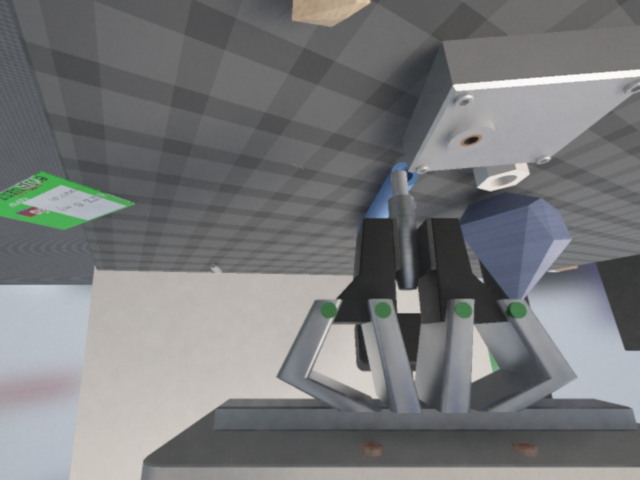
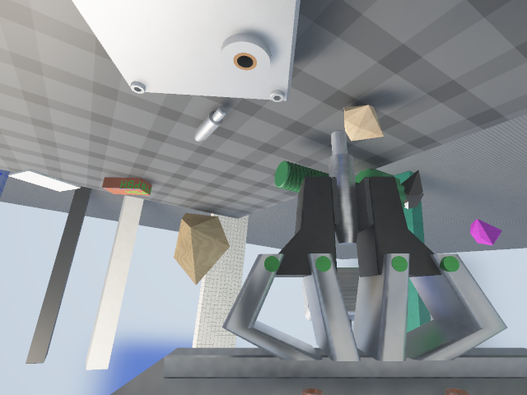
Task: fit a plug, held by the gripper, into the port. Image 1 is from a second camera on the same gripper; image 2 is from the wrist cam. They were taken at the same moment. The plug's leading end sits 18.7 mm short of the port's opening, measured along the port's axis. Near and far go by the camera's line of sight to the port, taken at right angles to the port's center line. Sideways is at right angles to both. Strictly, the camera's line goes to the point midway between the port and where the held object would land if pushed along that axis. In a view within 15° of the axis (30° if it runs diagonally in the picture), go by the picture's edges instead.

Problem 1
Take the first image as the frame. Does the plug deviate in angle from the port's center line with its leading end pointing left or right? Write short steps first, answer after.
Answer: Leading end at (398, 172)
30 mm back along its center line: (404, 251)
If it were straight, that would be at (411, 251)
The difference has a component of 6.4 px left
At about 3.04 px/mm, that's 6.4 / 3.04 = 2.1 mm
Its back end leans asin(2.1 / 30) = 4° that way, so its leading end points right
Answer: right
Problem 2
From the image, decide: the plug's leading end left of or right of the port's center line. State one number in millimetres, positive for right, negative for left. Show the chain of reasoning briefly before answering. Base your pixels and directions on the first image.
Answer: Leading end at (398, 172), port at (471, 140)
Gap along the axis ≈ 18.7 mm
Pushed straight in, it lands at (390, 128)
Its miss has a component of 76.0 px left
Scale that way ≈ 2.71 px/mm
Offset = 76.0 / 2.71 = 28.0 mm
Answer: -28.0
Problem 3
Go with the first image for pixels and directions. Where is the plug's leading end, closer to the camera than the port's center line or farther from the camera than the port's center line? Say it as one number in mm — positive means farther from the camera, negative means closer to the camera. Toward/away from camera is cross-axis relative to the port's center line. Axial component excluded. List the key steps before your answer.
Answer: The first image: leading end at (398, 172), port at (471, 140)
The second image: leading end at (338, 132), port at (245, 61)
Let g be the gap along the axis, d the offset away from the first image's camera, and s the offset to the right in the first image
s ≈ -28.0 mm
In the first image it looks 2.5 mm out along the axis: 0.88 g + 0.47 d + 0.05 s = 2.5
In the second image it looks 18.7 mm out along the axis: 0.75 g - 0.55 d + 0.37 s = 18.7
Solving: g = 18.9 mm, d = -27.1 mm
Answer: -27.1
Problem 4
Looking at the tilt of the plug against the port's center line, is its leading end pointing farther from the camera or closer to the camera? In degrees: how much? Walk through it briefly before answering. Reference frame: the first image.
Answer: Leading end at (398, 172)
30 mm back along its center line: (404, 251)
If it were straight, that would be at (411, 251)
The difference has a component of 1.0 px closer to the camera
At about 0.76 px/mm, that's 1.0 / 0.76 = 1.3 mm
Its back end leans asin(1.3 / 30) = 2° that way, so its leading end points farther from the camera
Answer: 2° farther
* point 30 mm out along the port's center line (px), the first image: (487, 206)
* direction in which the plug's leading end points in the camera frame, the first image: [0.00, -0.96, 0.29]
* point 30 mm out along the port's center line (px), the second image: (236, 134)
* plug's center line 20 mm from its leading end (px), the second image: (342, 181)
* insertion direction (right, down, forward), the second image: [0.08, -0.95, 0.30]
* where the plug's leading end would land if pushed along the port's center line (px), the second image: (338, 91)
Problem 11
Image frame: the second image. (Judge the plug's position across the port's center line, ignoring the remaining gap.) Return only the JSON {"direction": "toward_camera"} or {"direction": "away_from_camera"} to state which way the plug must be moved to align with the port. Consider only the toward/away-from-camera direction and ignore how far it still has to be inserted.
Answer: {"direction": "toward_camera"}
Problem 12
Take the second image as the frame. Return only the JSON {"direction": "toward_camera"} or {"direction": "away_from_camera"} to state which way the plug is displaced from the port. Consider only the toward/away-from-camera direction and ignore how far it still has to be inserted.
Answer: {"direction": "away_from_camera"}
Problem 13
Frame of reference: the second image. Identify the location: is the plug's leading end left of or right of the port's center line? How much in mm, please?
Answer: 36.1 mm right
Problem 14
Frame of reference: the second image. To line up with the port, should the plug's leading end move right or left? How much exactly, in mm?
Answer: 36.1 mm left
